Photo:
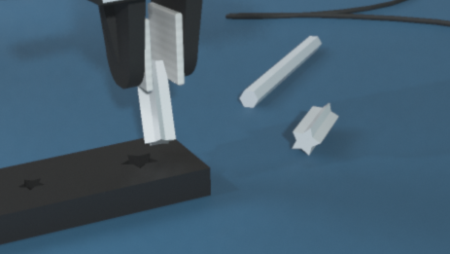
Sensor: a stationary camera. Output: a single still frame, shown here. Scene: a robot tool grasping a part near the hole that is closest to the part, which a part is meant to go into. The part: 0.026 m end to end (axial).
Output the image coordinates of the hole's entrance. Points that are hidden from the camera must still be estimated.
(139, 160)

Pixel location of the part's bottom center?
(160, 142)

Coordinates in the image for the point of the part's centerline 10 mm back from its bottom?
(156, 111)

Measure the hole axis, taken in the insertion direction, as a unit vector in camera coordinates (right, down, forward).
[0.11, 0.87, 0.49]

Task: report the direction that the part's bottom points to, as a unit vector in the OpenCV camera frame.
[0.12, 0.99, -0.06]

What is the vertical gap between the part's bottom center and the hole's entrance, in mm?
4.7

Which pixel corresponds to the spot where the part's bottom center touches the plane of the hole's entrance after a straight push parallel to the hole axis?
(160, 155)

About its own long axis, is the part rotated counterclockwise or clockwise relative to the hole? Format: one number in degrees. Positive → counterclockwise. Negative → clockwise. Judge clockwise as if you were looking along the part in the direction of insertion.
2

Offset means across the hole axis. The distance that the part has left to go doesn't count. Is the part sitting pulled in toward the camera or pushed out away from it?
Pushed out away from the camera, 2.5 mm.

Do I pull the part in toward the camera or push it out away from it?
Pull it in toward the camera, 2.5 mm.

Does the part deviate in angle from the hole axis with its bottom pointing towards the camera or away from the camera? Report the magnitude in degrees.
33 deg towards

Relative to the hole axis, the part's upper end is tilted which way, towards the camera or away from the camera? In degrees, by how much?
33 deg away

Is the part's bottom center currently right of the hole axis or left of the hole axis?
Right

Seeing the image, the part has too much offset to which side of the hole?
The right
